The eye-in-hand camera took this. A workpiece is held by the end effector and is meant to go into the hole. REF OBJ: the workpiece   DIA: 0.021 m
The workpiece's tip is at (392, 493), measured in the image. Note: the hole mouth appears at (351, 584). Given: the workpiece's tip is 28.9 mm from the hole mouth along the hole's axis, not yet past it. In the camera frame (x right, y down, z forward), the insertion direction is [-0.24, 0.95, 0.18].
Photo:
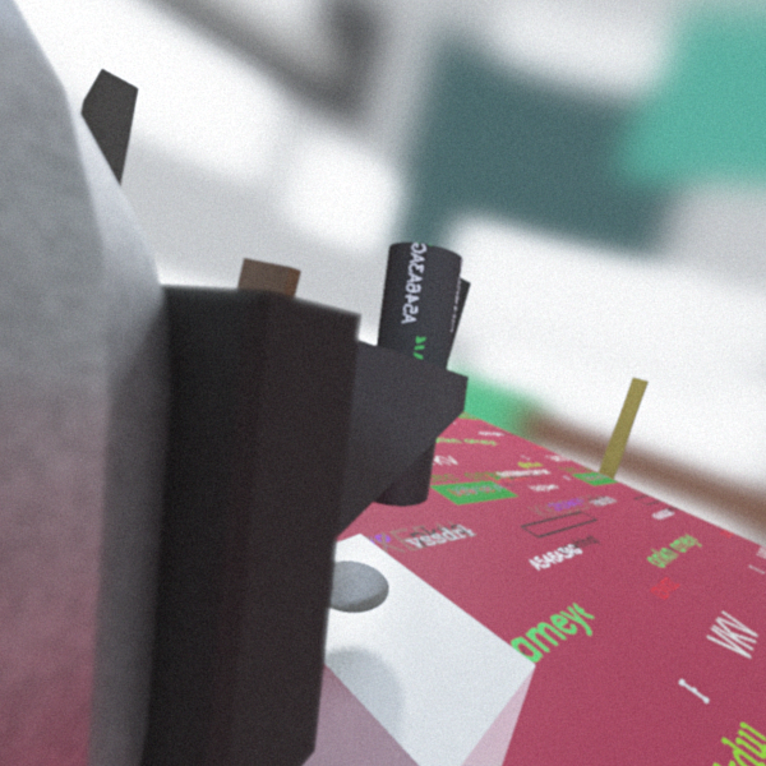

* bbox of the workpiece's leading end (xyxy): [357, 481, 428, 507]
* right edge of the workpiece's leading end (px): (428, 497)
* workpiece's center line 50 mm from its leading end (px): (416, 324)
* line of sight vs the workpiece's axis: 70°
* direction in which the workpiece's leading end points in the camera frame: [-0.15, 0.99, 0.09]
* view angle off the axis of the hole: 53°
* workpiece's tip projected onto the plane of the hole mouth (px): (372, 578)
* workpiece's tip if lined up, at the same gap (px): (371, 496)

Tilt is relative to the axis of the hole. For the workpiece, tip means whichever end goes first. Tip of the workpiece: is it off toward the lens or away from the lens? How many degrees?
Toward the lens, 6°

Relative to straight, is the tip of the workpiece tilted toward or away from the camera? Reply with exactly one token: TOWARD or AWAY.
TOWARD

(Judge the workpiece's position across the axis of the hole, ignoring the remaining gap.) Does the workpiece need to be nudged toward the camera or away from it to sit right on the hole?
Toward it

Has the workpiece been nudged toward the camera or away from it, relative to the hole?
Away from it
